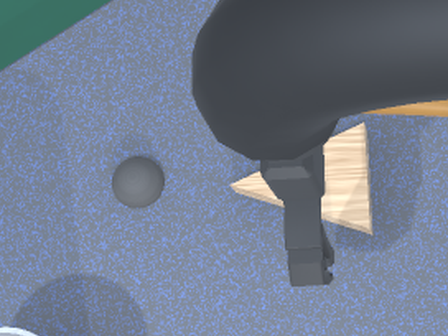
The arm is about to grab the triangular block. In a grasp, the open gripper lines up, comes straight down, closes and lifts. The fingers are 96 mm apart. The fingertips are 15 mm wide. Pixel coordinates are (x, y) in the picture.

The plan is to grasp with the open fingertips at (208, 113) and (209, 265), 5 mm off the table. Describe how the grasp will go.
The fingers miss it, and close on air.
